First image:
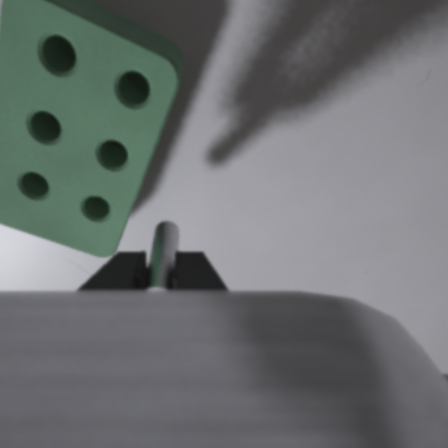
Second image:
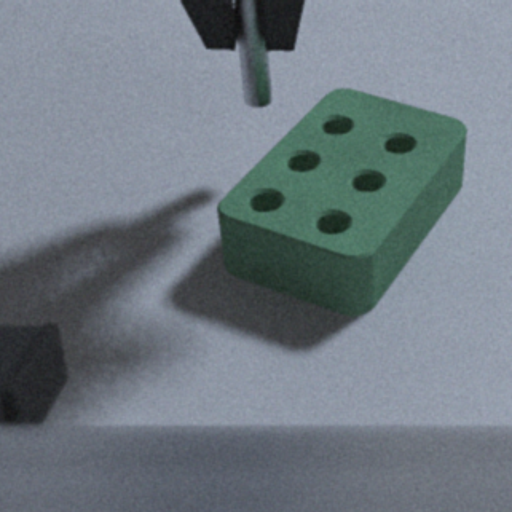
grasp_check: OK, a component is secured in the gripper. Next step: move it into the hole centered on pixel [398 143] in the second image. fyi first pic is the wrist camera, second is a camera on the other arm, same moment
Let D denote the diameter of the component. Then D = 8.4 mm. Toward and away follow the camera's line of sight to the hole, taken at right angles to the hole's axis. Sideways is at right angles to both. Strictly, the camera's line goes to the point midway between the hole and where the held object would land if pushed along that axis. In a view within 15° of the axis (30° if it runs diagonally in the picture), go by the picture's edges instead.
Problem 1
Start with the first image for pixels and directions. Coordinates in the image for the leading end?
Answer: x=167, y=231
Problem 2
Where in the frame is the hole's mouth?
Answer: x=34, y=185
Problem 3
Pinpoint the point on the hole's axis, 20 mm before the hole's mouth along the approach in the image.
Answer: x=9, y=219
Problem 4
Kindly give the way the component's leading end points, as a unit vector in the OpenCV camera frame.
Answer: [0.02, -0.64, 0.77]
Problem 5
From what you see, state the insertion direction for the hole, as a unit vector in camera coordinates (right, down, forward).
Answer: [0.02, -0.64, 0.77]
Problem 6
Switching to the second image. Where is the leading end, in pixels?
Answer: x=258, y=100
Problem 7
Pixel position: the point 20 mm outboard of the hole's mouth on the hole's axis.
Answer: x=400, y=80
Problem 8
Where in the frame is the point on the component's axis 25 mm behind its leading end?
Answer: x=250, y=19
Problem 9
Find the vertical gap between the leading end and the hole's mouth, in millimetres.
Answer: 3 mm
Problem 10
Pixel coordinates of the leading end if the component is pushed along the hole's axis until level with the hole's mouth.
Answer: x=259, y=109
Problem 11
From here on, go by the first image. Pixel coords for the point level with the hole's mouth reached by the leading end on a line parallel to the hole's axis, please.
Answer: x=168, y=226
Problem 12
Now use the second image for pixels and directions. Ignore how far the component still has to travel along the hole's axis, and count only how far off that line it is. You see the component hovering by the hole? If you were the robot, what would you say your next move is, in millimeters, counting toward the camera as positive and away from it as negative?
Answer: +19 mm
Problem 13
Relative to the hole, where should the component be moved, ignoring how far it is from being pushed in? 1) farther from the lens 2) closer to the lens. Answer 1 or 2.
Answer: 2
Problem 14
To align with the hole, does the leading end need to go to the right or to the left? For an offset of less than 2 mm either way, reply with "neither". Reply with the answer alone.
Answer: Right
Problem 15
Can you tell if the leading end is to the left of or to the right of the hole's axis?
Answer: Left
